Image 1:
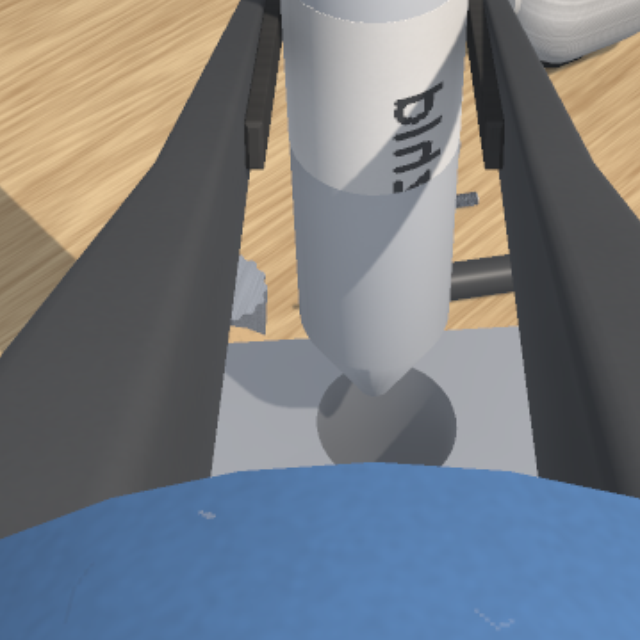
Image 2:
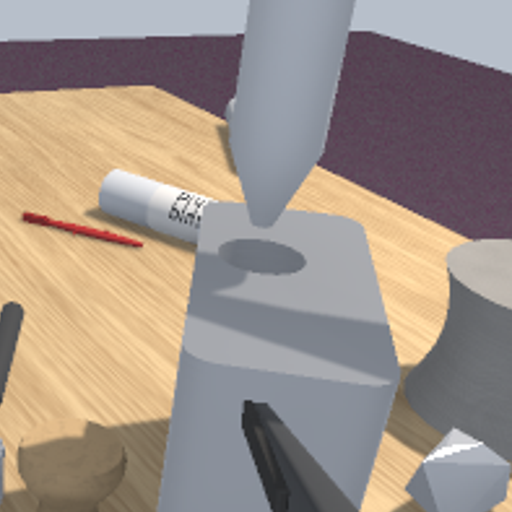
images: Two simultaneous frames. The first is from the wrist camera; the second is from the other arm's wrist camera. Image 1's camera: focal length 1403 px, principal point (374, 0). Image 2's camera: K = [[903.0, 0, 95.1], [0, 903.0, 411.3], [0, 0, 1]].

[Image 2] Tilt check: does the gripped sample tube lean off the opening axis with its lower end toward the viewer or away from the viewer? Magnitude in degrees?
away, 4°
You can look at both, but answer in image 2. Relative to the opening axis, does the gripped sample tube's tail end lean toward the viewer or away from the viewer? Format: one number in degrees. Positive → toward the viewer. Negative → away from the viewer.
4
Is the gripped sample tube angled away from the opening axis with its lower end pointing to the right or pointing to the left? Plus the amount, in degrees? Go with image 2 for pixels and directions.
0°
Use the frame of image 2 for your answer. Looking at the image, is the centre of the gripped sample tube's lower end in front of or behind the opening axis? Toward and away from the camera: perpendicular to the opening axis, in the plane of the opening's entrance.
in front
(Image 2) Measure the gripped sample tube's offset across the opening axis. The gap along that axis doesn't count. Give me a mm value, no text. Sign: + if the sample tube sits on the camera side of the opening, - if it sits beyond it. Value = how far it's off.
3
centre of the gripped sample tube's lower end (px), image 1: (374, 380)
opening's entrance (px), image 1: (386, 422)
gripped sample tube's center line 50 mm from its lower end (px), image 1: (374, 192)
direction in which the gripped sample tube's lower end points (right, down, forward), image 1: [0.00, 0.74, 0.67]
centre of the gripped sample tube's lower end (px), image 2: (262, 223)
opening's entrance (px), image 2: (261, 256)
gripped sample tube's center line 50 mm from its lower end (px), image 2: (296, 31)
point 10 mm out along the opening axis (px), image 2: (268, 222)
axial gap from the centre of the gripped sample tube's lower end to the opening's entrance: 11 mm
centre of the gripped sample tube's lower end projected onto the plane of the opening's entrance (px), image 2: (255, 259)
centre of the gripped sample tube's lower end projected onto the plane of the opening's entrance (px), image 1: (369, 414)
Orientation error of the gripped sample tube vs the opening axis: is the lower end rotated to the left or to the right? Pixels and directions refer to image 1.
right
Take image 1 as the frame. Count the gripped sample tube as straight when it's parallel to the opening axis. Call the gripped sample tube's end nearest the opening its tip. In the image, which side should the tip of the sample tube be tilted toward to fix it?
Left
